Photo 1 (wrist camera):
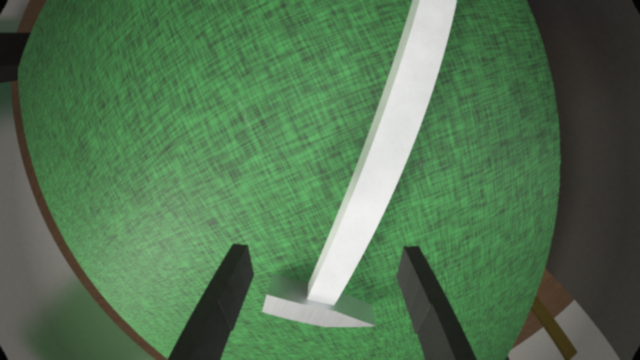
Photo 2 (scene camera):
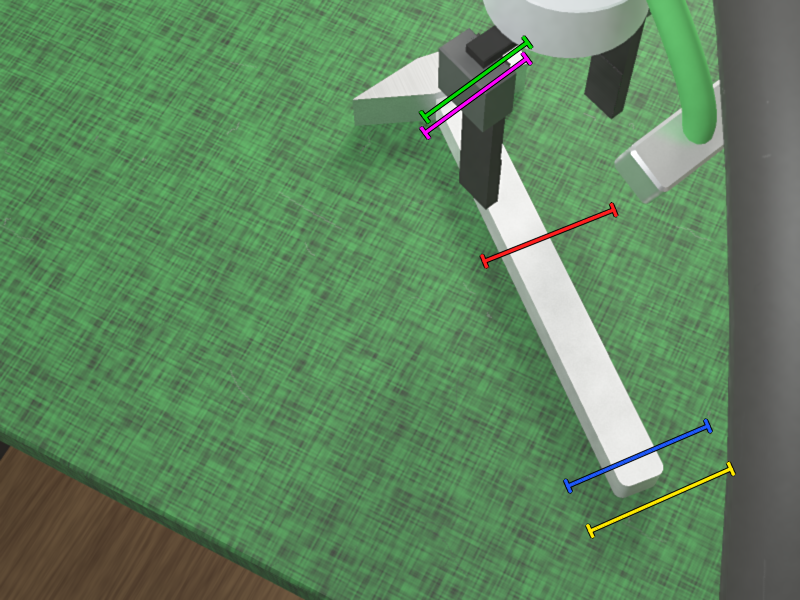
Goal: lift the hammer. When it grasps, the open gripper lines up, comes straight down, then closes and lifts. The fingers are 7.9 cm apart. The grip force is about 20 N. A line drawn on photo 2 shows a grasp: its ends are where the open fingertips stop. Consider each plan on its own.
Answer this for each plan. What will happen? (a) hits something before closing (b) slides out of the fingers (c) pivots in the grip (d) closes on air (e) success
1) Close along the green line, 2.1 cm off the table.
b
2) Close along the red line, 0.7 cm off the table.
c
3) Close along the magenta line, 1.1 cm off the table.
e
